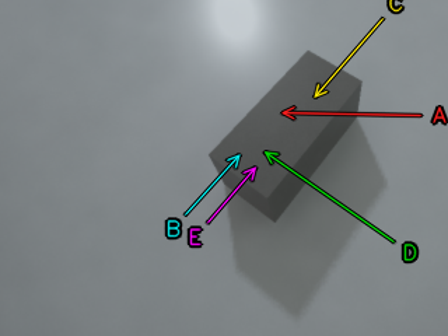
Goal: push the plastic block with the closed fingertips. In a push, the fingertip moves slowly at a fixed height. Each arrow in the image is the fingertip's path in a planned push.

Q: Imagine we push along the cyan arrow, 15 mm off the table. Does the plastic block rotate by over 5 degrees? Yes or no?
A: Yes
